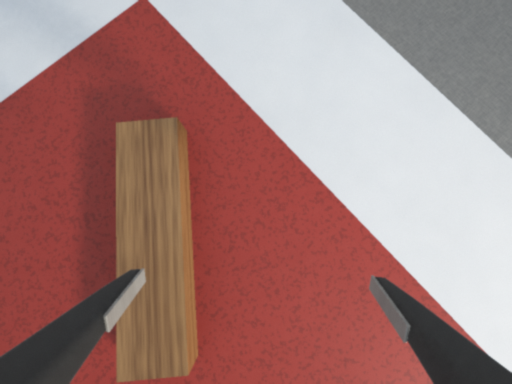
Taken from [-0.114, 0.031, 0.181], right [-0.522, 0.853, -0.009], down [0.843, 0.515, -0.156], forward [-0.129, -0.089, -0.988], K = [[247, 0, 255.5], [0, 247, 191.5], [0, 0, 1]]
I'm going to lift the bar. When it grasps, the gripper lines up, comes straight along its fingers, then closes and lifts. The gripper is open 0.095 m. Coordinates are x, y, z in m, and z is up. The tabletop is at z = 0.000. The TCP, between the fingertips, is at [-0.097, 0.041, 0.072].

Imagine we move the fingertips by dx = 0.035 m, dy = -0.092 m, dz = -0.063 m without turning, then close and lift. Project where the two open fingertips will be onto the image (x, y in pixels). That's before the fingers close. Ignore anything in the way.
[48, 230] and [185, 234]

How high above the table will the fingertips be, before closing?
0.010 m

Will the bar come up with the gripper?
No.

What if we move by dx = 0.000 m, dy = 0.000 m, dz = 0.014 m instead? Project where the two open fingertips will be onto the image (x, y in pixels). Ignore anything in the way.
[128, 281] and [386, 289]

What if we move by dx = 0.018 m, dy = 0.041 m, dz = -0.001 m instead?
[203, 367] and [439, 376]

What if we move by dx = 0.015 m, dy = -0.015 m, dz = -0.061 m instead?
[155, 266] and [297, 270]

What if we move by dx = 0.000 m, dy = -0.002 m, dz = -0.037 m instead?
[172, 261] and [337, 266]

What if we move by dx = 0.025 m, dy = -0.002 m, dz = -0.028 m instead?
[139, 306] and [321, 312]

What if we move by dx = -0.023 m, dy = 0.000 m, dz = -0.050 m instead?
[201, 229] and [350, 233]
